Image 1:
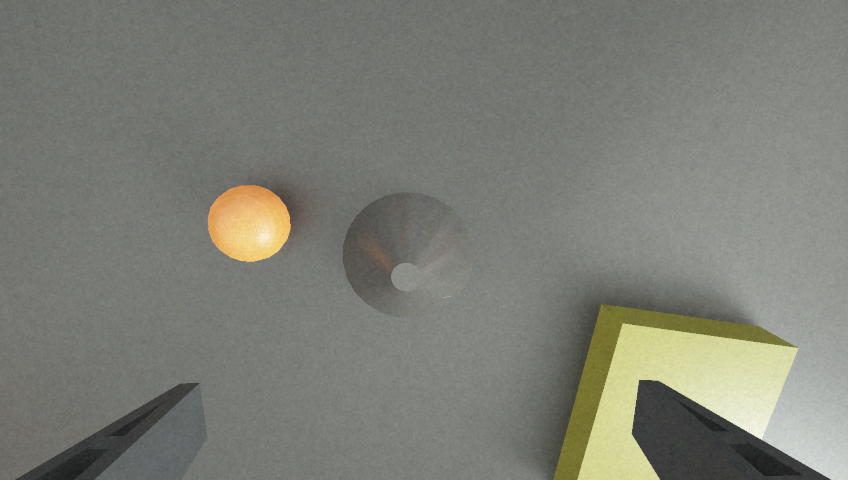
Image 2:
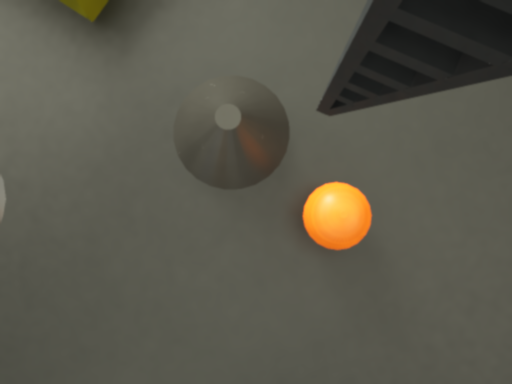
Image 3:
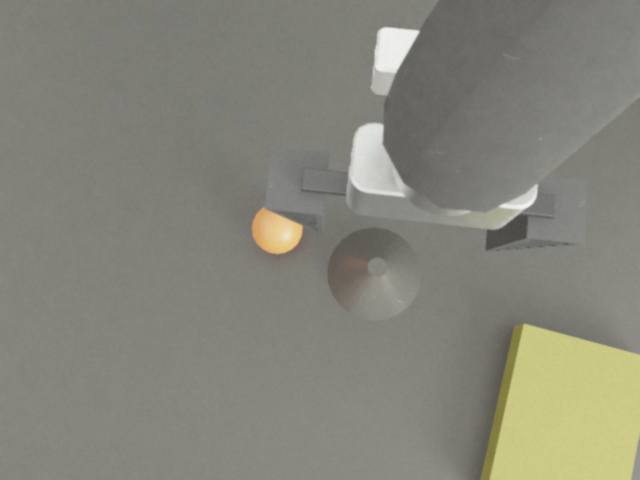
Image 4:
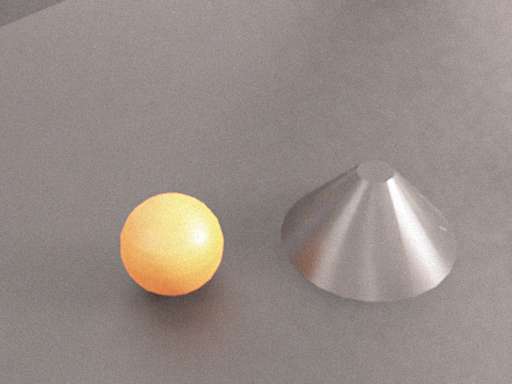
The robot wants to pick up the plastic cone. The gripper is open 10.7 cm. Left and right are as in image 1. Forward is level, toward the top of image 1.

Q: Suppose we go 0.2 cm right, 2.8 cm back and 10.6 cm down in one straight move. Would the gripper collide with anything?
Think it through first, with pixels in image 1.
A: Path of the gripper's tip: (420, 409) to (423, 325)
Height above the table: 16.0 cm to 5.4 cm
Nothing is in the way.
Answer: No.
